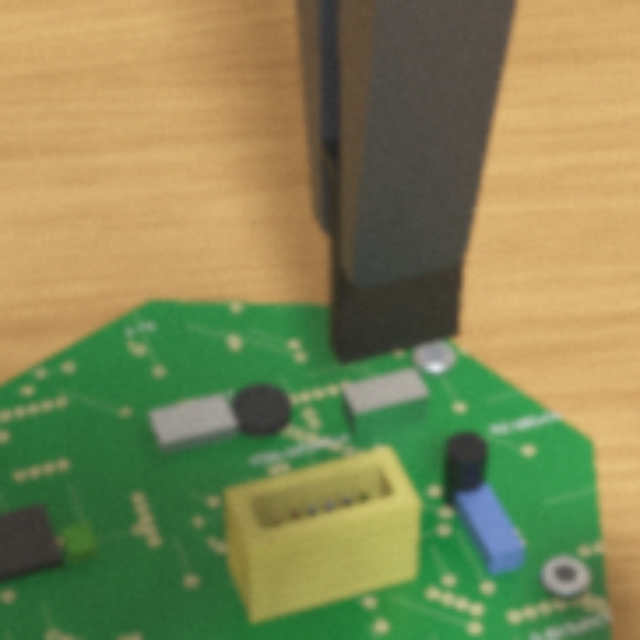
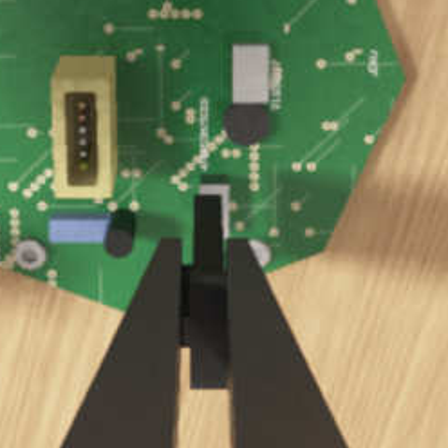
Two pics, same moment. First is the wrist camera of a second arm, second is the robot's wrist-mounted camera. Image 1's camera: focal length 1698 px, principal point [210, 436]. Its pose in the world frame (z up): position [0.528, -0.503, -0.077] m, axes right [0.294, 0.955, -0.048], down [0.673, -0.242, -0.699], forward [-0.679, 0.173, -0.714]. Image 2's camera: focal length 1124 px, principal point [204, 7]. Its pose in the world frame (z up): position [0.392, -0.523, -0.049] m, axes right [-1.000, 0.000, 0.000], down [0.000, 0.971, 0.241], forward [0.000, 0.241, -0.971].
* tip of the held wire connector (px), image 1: [394, 341]
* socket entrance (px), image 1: [321, 496]
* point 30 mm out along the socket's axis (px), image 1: [320, 285]
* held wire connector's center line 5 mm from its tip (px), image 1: [395, 309]
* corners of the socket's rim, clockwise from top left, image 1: [245, 498], [380, 462], [396, 494], [260, 531]
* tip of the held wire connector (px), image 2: [207, 237]
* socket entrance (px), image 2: [81, 139]
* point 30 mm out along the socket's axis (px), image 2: [57, 222]
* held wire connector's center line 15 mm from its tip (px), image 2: [208, 283]
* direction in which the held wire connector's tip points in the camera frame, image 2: [0.00, -0.24, 0.97]
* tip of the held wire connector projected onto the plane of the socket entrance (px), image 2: [207, 235]
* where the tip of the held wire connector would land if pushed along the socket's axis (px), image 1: [393, 346]
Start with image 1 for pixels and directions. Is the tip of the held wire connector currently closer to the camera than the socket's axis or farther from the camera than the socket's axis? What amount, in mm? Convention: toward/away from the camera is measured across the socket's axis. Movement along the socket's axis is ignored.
24.1 mm farther
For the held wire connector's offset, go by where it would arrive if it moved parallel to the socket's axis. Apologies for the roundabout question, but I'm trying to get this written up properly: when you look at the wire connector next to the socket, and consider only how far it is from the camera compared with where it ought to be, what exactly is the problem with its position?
It's too far from the camera
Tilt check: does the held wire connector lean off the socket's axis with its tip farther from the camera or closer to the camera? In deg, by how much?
0.0°
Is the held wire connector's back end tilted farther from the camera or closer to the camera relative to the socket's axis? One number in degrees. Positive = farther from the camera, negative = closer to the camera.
0.0
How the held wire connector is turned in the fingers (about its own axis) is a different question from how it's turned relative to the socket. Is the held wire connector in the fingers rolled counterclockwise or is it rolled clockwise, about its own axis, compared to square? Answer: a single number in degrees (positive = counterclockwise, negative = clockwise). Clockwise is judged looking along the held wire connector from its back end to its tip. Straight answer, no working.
0.0
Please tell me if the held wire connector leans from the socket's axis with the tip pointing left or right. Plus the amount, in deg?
0.0°
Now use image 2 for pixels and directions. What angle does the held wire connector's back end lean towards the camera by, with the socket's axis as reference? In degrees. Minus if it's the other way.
0.0
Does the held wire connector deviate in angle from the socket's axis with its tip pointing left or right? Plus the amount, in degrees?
0.0°
